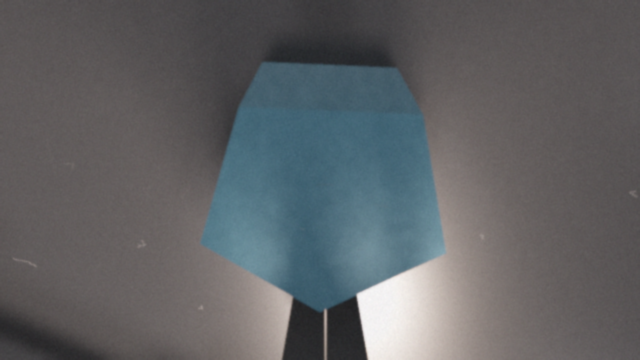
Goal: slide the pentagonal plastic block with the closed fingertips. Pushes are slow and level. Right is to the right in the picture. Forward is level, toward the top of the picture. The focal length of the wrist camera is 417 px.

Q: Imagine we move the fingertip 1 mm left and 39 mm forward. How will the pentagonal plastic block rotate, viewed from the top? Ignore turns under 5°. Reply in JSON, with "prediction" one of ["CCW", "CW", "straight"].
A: {"prediction": "straight"}
